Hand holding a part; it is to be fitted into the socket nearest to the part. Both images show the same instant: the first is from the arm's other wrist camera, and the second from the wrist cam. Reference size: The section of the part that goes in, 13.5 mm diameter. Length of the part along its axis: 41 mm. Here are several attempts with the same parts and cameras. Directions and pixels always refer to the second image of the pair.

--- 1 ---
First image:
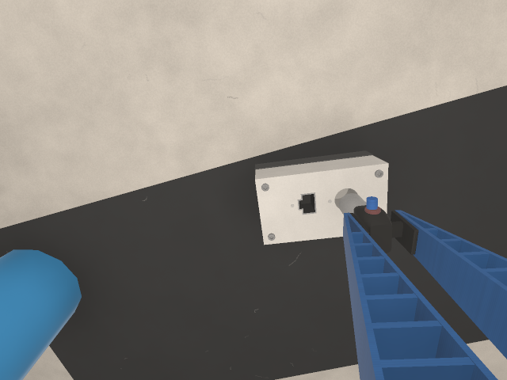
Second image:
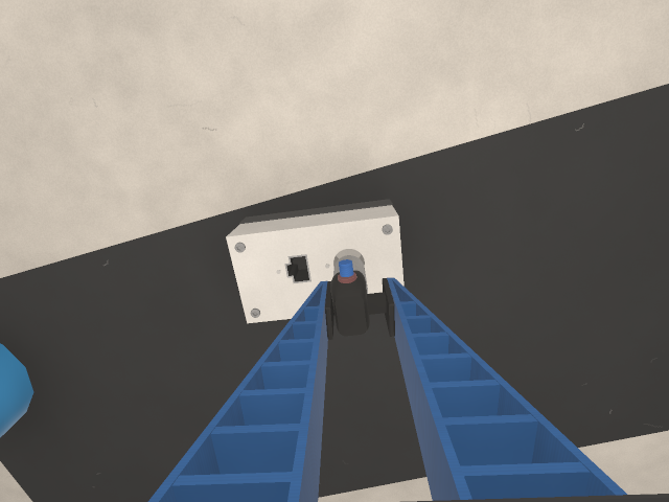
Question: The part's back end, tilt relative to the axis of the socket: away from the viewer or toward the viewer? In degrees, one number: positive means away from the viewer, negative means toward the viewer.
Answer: 0
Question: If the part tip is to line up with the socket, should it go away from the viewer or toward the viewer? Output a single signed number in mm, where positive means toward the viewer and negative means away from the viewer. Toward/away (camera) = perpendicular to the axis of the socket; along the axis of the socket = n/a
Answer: 0.0
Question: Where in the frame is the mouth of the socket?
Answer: (349, 263)
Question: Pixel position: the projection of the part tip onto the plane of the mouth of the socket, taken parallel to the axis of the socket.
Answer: (349, 263)

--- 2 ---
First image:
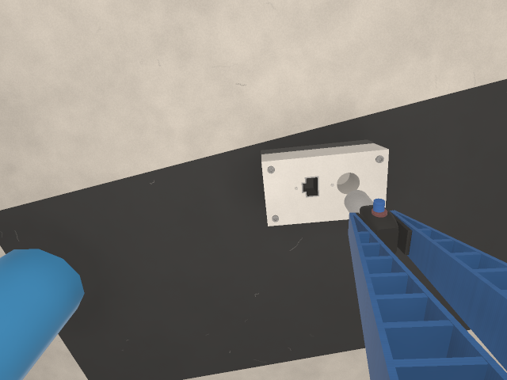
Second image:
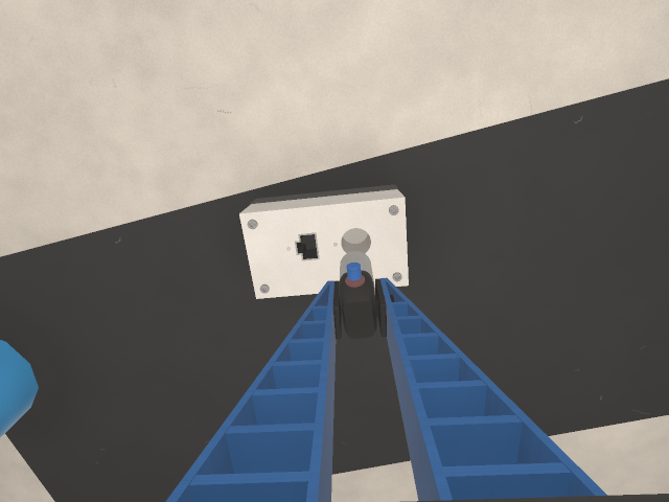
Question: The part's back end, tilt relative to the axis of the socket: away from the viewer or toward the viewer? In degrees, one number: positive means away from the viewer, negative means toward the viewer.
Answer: +5
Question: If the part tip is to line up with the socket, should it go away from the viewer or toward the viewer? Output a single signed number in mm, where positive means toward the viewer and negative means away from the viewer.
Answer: +4.4
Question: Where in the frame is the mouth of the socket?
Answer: (356, 242)
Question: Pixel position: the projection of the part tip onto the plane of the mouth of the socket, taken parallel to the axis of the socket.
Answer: (354, 251)

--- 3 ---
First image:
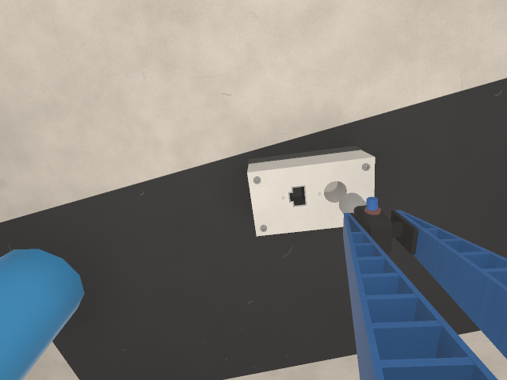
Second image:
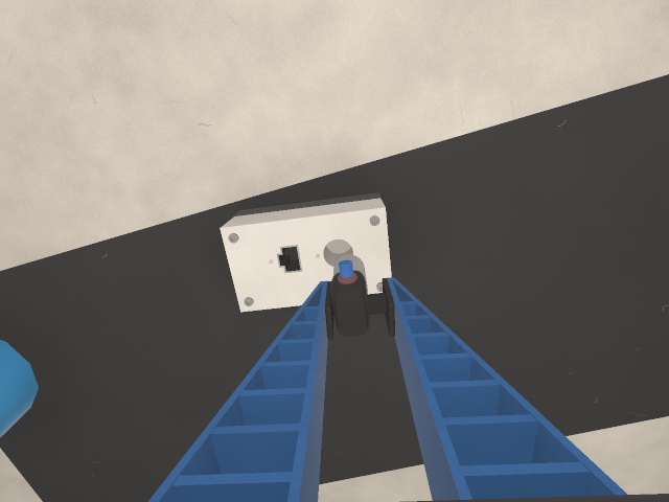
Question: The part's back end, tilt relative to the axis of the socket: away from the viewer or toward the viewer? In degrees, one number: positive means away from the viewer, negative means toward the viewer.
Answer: +1
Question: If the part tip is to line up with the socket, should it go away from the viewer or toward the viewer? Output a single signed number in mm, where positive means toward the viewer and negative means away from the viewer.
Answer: +1.8
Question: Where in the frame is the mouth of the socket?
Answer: (338, 253)
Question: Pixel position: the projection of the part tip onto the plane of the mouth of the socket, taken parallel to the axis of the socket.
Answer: (348, 257)
